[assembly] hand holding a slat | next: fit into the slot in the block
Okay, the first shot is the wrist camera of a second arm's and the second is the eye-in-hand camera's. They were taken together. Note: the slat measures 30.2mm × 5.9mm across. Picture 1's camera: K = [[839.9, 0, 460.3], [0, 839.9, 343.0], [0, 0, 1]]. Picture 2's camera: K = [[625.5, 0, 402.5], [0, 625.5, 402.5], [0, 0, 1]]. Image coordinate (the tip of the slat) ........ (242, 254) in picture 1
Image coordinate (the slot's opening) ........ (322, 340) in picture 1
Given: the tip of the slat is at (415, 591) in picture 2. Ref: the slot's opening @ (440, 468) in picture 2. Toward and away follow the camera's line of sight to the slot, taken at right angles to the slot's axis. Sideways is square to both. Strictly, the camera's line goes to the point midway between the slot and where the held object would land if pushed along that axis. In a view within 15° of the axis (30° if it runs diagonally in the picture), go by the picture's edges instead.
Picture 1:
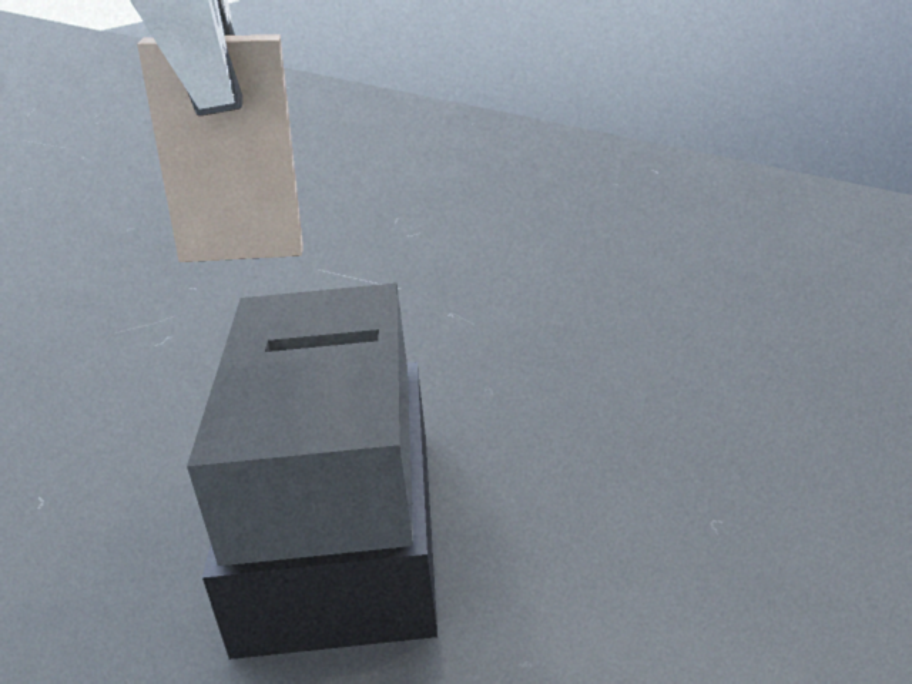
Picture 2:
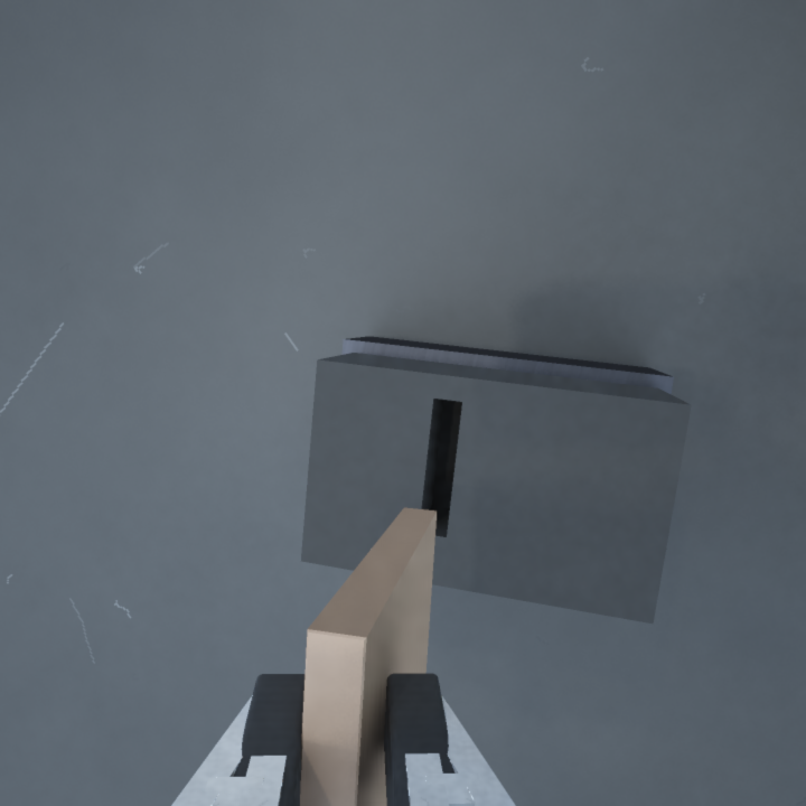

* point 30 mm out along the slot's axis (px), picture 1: (303, 240)
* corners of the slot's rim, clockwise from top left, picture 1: (267, 340), (378, 329), (378, 341), (264, 352)
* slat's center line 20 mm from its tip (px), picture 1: (231, 179)
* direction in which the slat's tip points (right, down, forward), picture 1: [0.00, 0.86, 0.52]
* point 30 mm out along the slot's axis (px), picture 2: (418, 509)
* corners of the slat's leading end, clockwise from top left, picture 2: (404, 507), (437, 510), (426, 675), (394, 670)
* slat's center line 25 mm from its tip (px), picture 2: (386, 655)
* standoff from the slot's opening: 28.0 mm
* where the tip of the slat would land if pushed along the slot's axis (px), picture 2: (436, 538)
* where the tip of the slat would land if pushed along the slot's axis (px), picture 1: (263, 348)
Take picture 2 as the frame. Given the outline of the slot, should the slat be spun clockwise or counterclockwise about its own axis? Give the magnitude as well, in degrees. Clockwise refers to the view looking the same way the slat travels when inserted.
clockwise, 3.1 deg
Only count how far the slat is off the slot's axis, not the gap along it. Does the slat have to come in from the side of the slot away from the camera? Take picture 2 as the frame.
Yes
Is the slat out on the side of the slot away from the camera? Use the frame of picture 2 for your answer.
Yes
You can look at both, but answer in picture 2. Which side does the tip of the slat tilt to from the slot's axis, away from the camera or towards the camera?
away
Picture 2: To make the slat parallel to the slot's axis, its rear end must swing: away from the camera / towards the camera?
away
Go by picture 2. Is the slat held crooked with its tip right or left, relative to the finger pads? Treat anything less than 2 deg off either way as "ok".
right
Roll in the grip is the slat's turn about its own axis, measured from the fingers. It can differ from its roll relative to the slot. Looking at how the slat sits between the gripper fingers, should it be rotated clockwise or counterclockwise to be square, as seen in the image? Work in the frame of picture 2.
Counterclockwise
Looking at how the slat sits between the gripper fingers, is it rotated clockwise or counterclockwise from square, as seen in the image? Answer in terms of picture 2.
Clockwise
